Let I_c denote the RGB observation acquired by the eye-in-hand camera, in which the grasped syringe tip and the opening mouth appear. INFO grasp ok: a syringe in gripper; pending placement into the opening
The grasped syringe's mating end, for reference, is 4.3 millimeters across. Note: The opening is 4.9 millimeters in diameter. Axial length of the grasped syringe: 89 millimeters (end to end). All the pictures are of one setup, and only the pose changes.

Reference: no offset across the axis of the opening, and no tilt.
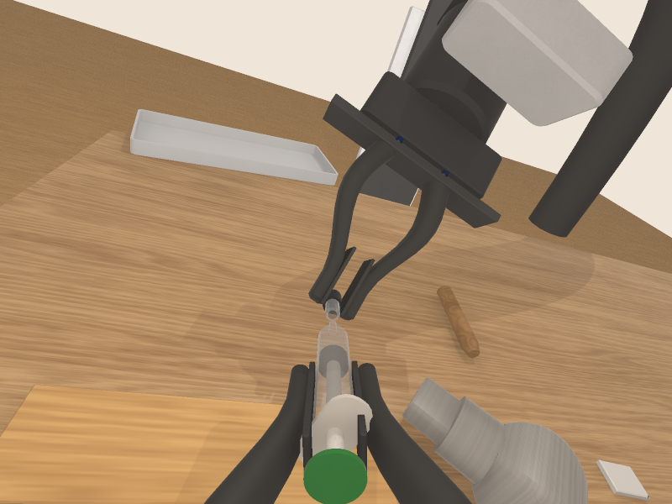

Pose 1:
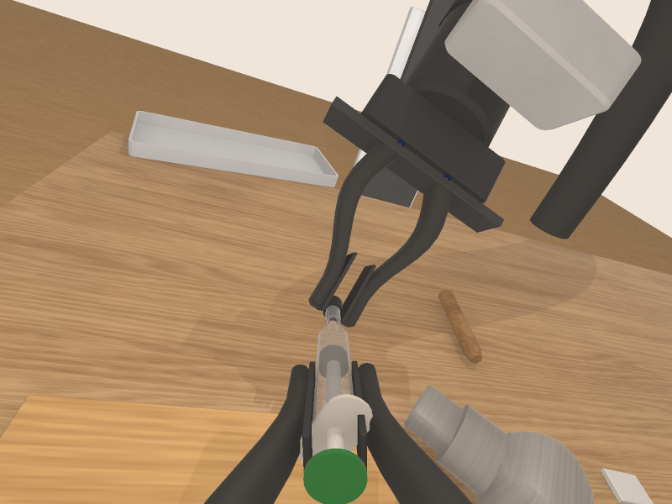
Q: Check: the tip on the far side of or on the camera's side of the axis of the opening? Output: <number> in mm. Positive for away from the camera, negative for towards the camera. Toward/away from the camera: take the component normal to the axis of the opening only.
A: -2.2
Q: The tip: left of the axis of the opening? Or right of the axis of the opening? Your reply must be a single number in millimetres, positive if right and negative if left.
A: -0.2
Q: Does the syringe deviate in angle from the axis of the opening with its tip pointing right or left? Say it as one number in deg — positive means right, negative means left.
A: 0.0
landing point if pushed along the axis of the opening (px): [332, 318]

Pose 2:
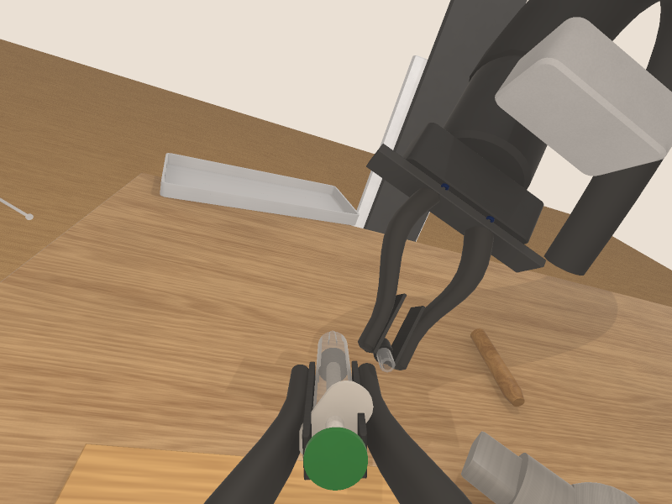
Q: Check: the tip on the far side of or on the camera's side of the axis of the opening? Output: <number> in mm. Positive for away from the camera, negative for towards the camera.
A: -21.6
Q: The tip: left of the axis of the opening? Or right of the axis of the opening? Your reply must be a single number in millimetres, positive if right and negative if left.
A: -23.6
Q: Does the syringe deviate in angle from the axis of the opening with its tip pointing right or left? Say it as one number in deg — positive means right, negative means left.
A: -0.5
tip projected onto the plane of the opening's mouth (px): [332, 333]

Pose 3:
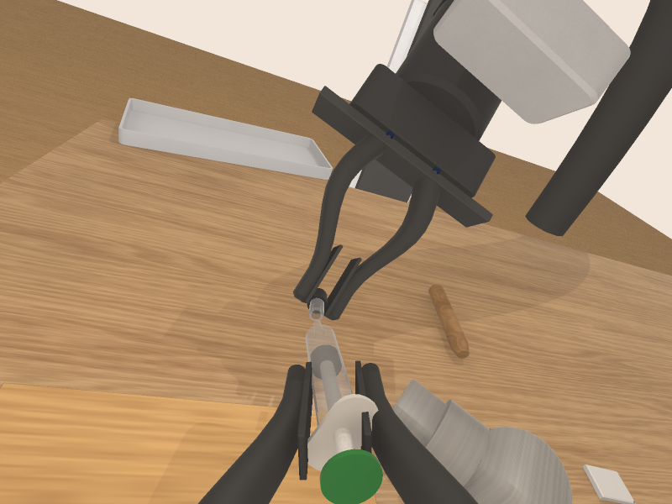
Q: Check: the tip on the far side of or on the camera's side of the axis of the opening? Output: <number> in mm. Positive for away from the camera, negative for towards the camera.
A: +1.3
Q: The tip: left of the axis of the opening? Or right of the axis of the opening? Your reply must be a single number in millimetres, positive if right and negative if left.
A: +0.7
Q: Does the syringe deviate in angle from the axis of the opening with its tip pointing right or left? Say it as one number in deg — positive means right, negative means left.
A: -7.5
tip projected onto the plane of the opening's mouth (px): [317, 317]

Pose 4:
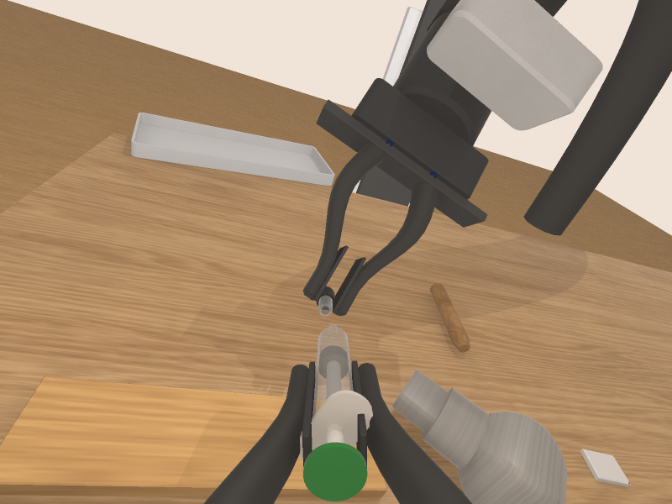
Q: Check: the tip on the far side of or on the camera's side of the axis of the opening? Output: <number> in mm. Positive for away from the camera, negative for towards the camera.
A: -0.2
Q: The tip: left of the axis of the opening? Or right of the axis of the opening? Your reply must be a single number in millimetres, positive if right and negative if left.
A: +3.9
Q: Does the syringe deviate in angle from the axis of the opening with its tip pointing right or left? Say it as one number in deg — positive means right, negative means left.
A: +0.1
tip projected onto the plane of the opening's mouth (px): [332, 310]
